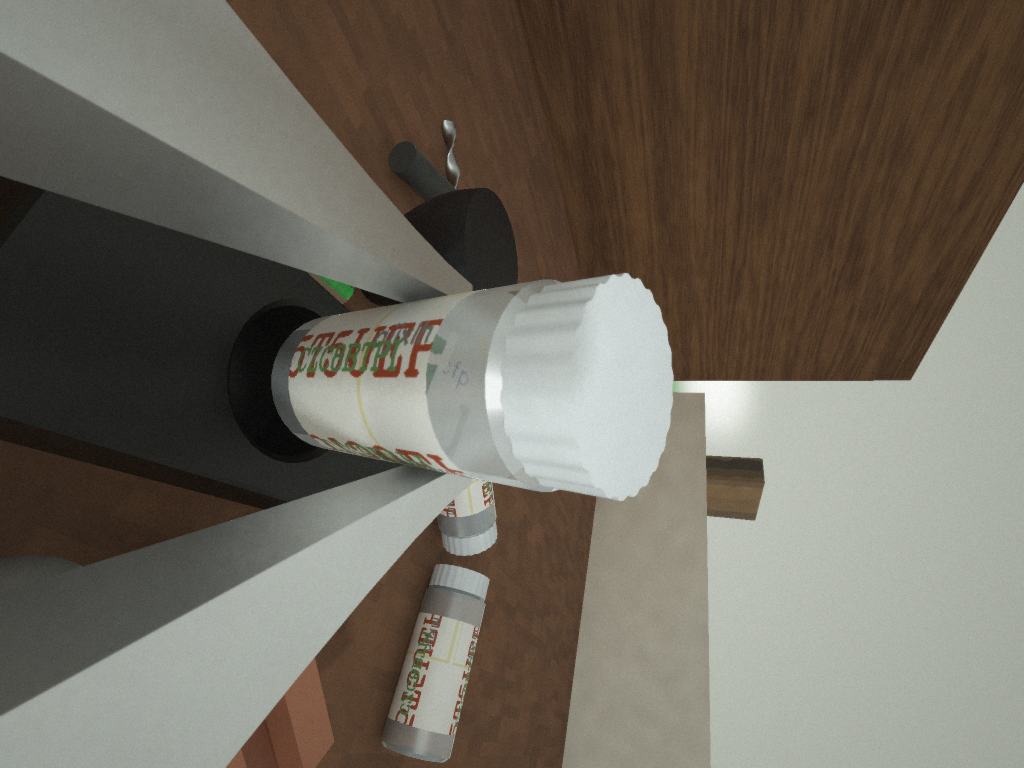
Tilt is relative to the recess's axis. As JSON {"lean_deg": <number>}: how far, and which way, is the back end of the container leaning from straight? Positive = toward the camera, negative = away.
{"lean_deg": 18.6}
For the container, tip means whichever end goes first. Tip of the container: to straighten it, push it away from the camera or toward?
Toward
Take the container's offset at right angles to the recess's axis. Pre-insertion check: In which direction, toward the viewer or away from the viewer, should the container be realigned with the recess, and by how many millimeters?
Away from the viewer, 1.6 mm
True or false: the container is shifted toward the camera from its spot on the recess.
True
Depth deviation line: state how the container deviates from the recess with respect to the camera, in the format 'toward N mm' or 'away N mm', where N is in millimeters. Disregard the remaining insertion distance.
toward 1.6 mm
